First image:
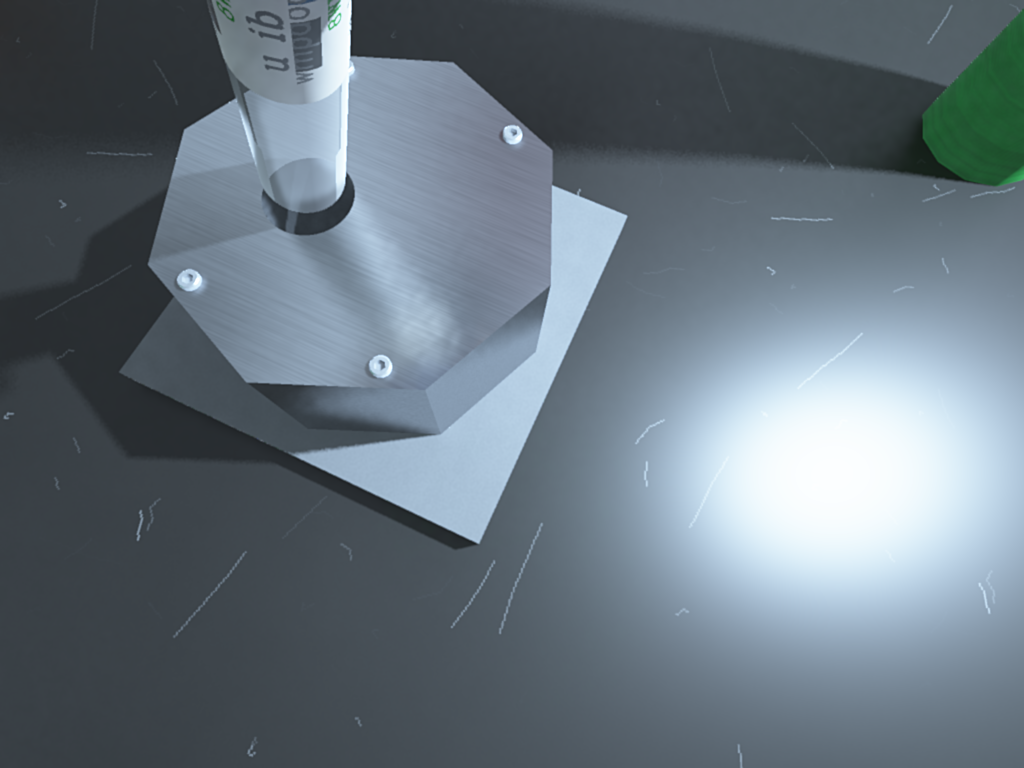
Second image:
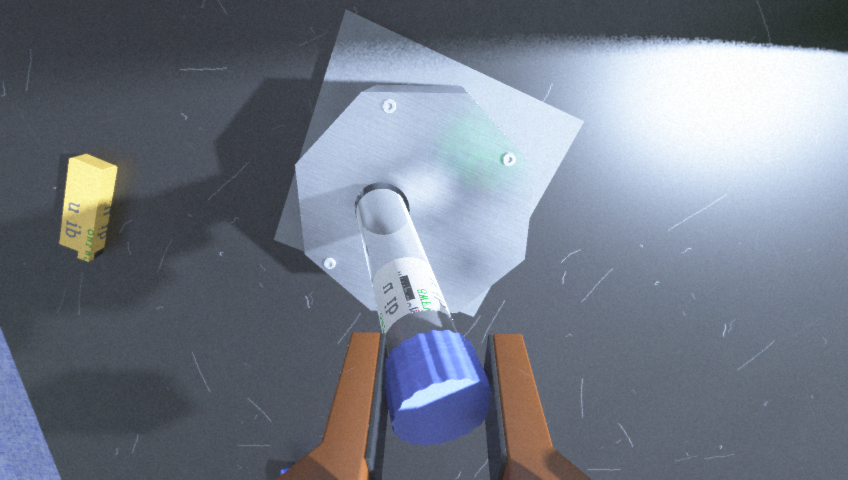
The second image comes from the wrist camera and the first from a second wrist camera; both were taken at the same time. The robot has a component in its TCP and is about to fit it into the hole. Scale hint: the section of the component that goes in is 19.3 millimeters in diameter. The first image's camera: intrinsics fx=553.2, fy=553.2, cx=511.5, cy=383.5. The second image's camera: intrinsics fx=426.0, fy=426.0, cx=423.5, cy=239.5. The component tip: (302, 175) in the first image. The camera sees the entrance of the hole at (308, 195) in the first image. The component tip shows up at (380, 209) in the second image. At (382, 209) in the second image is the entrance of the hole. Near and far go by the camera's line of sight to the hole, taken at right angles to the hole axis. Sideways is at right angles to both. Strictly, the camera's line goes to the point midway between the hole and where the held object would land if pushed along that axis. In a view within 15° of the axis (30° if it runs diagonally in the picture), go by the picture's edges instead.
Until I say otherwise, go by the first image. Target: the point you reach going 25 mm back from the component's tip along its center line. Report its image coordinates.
(295, 117)

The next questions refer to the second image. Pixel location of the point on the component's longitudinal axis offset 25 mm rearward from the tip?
(391, 245)

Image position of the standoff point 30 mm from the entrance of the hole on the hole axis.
(371, 237)

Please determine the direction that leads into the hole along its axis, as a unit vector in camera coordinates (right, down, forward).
[0.03, -0.39, 0.92]

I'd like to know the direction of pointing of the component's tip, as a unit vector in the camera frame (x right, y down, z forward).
[-0.24, -0.56, 0.80]

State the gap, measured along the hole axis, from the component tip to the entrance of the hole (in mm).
5

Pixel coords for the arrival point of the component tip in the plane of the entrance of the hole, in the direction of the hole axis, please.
(382, 205)

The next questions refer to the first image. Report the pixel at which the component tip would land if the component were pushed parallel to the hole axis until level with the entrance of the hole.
(309, 189)

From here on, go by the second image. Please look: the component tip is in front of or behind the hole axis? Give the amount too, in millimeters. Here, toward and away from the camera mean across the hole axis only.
2 mm in front

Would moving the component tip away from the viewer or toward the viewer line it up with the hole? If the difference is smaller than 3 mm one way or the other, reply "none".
none

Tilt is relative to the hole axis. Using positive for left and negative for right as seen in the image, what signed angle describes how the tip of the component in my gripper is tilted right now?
19°

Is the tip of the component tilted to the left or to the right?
The tip is tilted to the left.

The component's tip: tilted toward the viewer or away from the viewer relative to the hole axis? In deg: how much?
5° toward

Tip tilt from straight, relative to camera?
5° toward the camera.

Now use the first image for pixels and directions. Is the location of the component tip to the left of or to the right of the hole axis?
Right

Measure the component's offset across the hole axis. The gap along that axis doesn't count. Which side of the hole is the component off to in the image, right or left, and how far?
Right, 1 mm
